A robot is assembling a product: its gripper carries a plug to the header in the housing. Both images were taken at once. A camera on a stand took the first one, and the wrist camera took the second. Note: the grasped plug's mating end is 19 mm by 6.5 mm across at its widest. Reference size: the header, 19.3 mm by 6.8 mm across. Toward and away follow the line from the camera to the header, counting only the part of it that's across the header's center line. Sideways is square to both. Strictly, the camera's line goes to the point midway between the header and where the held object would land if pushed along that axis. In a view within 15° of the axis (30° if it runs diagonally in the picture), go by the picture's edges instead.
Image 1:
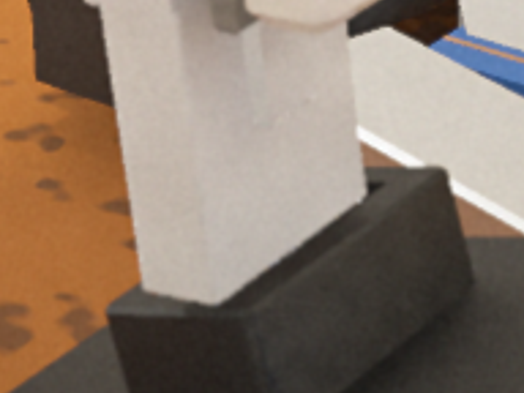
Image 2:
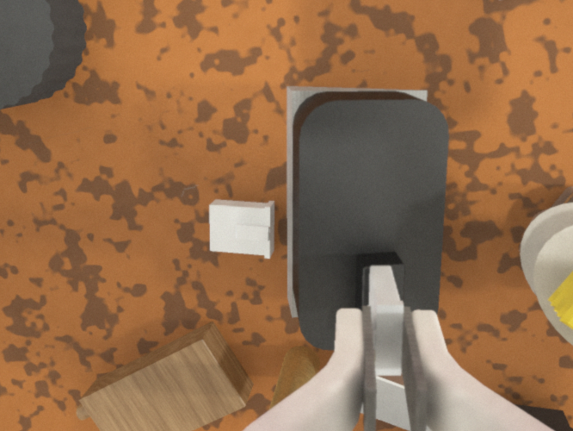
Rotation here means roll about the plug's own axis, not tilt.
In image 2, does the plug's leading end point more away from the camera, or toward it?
Away
